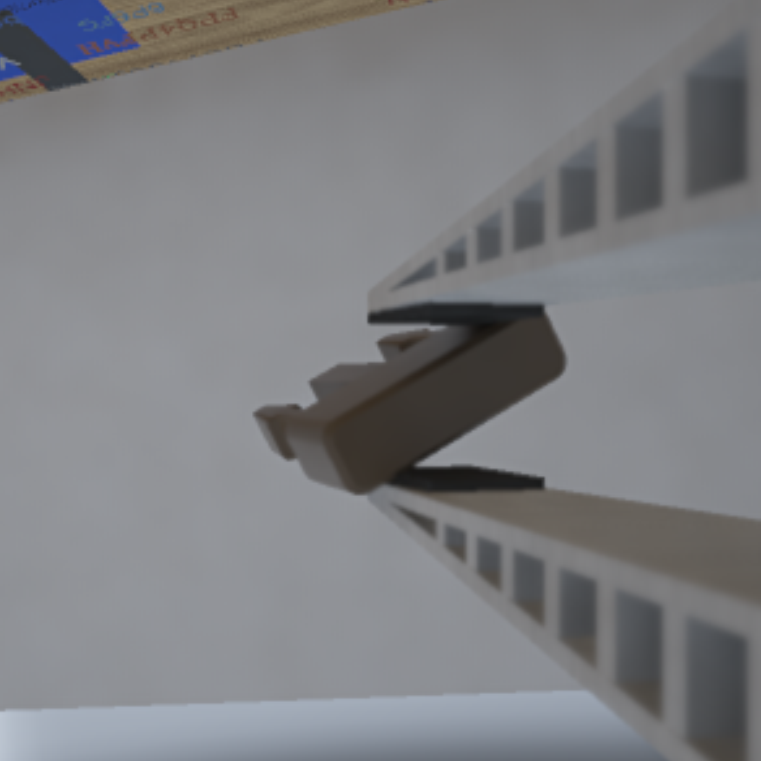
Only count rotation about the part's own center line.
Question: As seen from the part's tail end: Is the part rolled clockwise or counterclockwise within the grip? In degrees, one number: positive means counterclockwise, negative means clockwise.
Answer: 29
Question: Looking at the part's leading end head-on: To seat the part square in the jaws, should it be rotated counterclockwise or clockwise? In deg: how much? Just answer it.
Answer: counterclockwise, 29°
